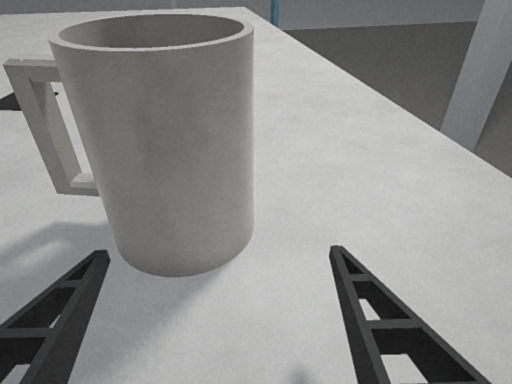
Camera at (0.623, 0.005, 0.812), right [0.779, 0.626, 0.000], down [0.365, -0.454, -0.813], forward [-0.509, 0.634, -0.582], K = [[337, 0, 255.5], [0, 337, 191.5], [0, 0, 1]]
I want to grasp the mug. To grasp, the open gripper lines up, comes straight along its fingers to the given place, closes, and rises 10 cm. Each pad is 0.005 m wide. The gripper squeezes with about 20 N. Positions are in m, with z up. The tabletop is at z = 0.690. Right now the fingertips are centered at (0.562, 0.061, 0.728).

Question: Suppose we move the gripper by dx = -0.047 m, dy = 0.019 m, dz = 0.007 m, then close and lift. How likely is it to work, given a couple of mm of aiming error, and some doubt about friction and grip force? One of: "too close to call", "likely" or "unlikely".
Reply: likely

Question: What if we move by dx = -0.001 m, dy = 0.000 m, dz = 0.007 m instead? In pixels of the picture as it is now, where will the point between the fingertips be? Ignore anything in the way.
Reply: (216, 235)
